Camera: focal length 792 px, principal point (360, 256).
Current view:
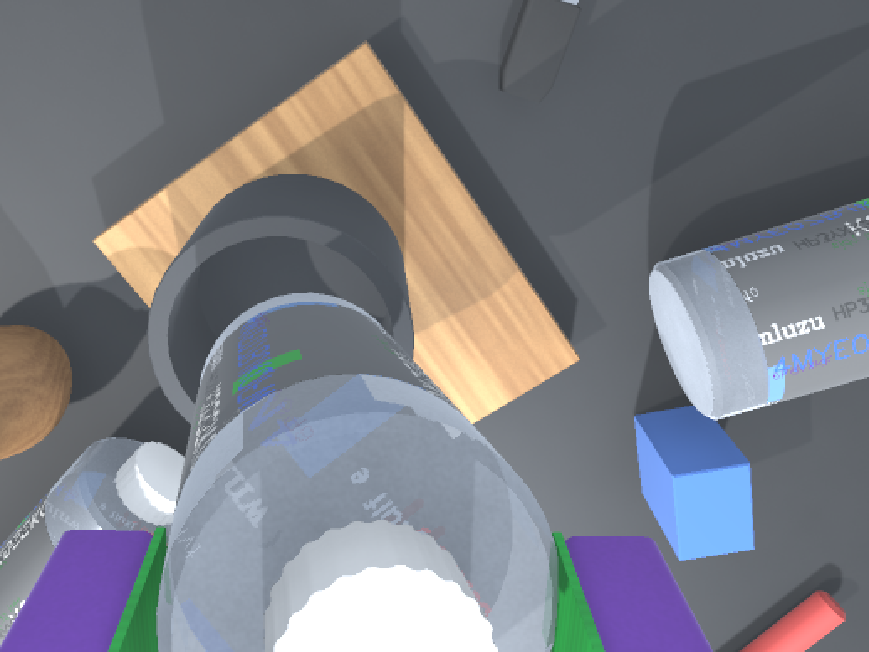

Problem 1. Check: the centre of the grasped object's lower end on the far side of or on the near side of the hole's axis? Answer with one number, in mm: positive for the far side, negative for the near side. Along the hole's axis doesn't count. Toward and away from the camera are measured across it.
5

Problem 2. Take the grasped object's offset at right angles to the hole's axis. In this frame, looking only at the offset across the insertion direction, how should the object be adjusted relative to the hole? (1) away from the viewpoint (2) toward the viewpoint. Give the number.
2

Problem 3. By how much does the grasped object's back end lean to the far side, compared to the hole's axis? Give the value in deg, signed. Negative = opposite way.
-14

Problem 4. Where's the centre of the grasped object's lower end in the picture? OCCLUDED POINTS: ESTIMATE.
(303, 392)

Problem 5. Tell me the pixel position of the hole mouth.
(280, 344)

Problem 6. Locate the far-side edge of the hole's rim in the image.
(262, 441)

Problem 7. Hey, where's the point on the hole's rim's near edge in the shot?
(300, 238)

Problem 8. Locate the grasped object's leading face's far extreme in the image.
(288, 483)

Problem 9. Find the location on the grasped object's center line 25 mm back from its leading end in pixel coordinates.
(312, 422)

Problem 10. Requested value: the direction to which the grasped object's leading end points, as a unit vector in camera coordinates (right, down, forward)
[-0.15, -0.10, 0.98]

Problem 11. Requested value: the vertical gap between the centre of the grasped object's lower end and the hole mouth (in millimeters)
16

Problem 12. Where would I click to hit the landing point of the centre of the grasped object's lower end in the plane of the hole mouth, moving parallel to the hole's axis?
(308, 366)
